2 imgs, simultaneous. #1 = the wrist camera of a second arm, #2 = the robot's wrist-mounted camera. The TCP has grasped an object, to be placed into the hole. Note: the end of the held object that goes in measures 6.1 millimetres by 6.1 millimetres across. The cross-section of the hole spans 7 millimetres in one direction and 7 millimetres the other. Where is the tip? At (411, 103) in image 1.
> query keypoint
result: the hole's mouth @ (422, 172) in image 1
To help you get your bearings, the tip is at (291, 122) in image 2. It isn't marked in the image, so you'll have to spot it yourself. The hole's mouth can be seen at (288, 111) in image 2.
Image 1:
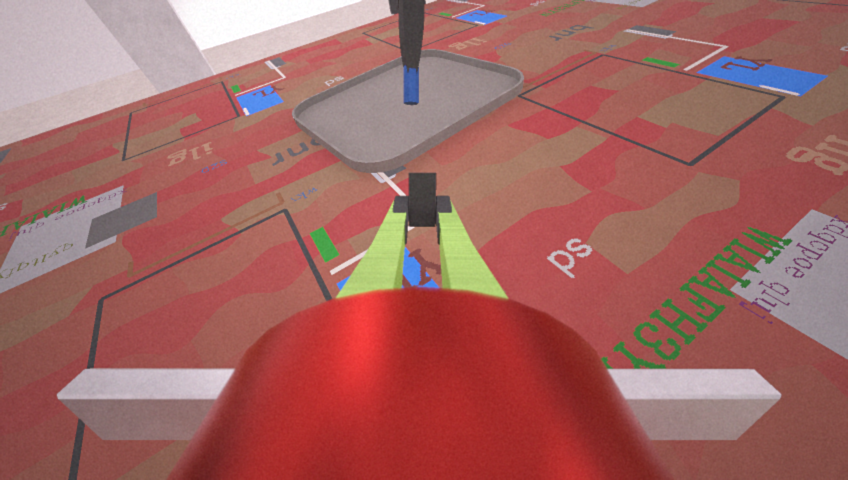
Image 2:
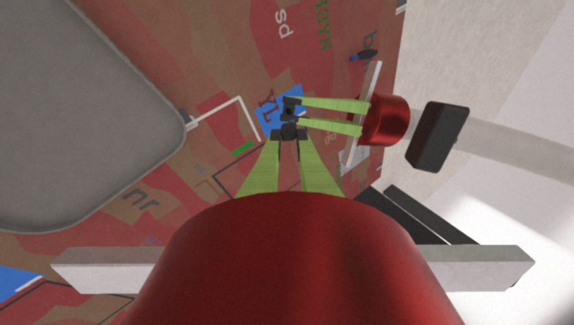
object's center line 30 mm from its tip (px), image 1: (411, 22)
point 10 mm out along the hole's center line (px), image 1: (422, 149)
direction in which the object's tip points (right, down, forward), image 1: [-0.01, 0.98, 0.19]
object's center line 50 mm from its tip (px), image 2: (287, 136)
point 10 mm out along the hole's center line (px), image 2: (288, 113)
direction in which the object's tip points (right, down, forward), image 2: [0.07, -0.37, 0.92]
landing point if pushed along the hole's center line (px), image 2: (291, 116)
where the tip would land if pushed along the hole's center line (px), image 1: (411, 172)

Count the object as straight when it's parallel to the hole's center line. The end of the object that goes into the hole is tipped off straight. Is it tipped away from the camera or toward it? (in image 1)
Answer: toward

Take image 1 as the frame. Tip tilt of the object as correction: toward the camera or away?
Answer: As correction, the tip should be tilted 3° away from the camera.

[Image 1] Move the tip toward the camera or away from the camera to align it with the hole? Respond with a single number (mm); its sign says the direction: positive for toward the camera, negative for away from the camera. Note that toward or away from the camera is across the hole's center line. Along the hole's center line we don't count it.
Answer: -4

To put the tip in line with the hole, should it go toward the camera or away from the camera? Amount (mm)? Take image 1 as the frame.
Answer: away, 4 mm

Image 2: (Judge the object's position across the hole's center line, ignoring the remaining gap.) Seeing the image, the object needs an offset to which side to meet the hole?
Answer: The left

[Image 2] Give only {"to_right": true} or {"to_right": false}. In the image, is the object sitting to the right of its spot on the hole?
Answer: {"to_right": true}
